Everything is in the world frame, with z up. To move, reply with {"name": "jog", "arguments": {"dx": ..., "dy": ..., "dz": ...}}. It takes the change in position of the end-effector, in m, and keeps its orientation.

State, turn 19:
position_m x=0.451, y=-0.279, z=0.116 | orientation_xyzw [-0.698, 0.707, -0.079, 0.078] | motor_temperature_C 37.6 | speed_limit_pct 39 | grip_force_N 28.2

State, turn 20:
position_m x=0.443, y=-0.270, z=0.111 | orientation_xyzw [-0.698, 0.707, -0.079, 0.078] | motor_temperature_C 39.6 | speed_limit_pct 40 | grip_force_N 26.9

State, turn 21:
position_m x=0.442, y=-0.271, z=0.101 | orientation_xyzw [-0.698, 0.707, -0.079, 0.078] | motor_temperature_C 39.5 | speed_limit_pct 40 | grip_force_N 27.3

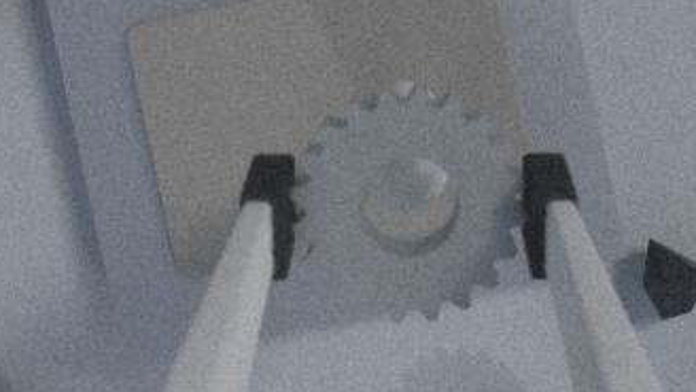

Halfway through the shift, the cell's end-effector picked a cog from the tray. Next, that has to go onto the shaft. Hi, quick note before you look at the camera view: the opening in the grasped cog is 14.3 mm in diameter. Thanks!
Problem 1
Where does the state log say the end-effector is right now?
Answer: x=0.442, y=-0.271, z=0.101
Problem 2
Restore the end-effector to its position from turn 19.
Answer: {"name": "jog", "arguments": {"dx": 0.009, "dy": -0.008, "dz": 0.015}}
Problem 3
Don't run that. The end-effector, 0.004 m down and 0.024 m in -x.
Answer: {"name": "jog", "arguments": {"dx": -0.024, "dy": 0.000, "dz": -0.004}}
